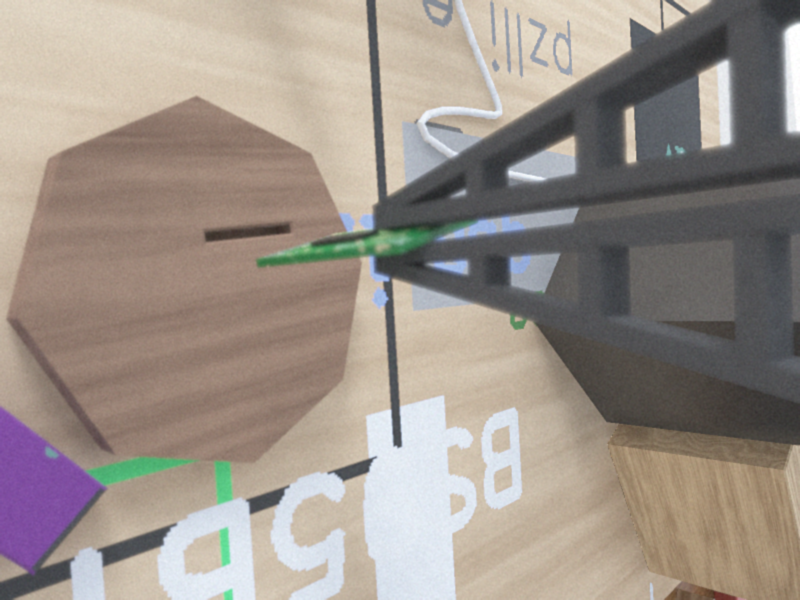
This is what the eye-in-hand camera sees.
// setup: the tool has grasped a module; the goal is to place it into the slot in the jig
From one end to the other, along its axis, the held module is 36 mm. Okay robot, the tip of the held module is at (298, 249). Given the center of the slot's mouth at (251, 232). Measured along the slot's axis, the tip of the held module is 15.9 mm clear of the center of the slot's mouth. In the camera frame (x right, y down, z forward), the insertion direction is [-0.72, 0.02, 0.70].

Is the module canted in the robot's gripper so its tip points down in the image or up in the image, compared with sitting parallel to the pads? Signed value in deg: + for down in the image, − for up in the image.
0
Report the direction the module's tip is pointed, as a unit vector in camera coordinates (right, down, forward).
[-0.74, 0.03, 0.67]
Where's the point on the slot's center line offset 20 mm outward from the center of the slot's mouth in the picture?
(309, 222)
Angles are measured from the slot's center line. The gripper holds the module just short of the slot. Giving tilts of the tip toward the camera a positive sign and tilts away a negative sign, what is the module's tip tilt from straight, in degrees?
+2°
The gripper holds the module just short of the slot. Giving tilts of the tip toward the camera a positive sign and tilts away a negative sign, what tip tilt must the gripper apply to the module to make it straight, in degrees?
-2°
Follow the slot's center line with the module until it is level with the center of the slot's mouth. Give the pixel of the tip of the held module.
(253, 255)
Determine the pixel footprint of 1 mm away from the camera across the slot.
4.1
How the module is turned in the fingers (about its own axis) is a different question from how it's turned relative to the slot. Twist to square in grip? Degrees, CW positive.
+17°
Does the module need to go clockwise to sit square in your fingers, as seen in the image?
Yes
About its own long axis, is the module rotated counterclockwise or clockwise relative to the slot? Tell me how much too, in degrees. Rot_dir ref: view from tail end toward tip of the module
8° counterclockwise
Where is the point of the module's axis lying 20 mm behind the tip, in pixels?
(371, 240)
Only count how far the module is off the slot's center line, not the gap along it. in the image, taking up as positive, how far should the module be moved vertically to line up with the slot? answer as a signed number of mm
+4.9 mm
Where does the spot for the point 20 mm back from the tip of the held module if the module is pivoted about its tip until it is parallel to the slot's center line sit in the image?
(368, 240)
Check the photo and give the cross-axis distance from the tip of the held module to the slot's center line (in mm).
4.9
